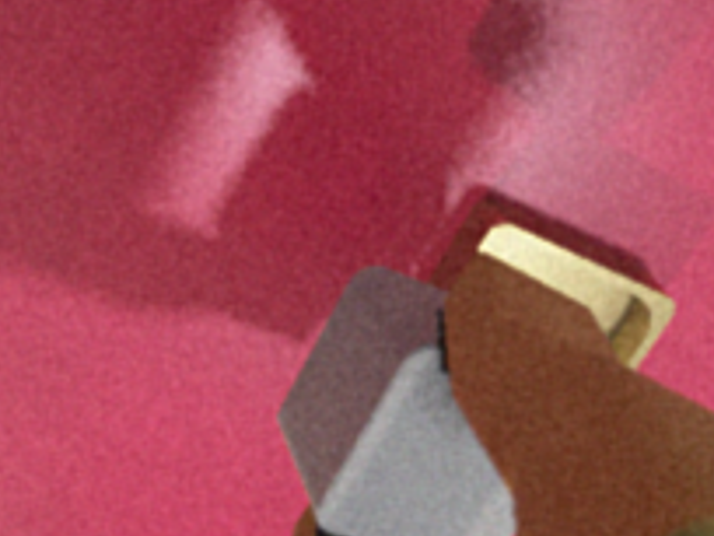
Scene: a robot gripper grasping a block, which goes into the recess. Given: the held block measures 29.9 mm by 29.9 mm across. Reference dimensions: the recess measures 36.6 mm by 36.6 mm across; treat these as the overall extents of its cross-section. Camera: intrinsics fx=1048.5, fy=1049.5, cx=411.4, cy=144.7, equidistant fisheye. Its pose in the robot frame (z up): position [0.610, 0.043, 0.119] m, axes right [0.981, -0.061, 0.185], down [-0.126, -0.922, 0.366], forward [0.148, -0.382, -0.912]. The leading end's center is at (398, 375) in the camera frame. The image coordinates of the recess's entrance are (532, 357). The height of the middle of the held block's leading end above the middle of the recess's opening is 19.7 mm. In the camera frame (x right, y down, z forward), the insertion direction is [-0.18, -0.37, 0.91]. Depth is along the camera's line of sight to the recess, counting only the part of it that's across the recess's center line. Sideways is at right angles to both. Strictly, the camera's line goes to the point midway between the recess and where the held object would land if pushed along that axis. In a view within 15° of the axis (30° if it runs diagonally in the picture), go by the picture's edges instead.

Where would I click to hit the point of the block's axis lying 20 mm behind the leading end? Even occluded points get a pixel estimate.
(445, 447)
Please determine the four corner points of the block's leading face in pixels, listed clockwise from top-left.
(362, 259), (521, 323), (430, 474), (270, 426)
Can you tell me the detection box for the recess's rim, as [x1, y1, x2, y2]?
[393, 235, 666, 461]
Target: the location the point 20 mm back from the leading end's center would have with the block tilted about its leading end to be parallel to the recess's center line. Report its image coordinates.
(424, 456)
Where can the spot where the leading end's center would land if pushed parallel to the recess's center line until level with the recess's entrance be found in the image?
(378, 309)
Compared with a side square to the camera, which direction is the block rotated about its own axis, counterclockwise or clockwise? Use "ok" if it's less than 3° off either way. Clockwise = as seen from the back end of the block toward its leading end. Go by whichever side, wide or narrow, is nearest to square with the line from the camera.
Counterclockwise
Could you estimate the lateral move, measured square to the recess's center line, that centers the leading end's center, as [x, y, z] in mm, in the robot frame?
[26.6, -14.8, 0.0]
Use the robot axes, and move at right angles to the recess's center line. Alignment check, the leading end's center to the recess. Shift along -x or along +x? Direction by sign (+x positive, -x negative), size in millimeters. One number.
27
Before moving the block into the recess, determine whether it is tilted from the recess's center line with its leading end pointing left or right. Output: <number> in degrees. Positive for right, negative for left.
-9
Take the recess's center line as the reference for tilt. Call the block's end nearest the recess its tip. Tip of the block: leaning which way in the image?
Left
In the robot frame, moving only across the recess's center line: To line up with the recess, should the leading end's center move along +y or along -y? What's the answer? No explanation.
-y
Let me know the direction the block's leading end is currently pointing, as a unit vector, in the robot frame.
[-0.14, -0.04, -0.99]
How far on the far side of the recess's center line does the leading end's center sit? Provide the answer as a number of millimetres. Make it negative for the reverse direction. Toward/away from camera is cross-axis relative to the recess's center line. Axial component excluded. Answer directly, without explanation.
-22
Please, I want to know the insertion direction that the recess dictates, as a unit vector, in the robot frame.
[0.00, 0.00, -1.00]
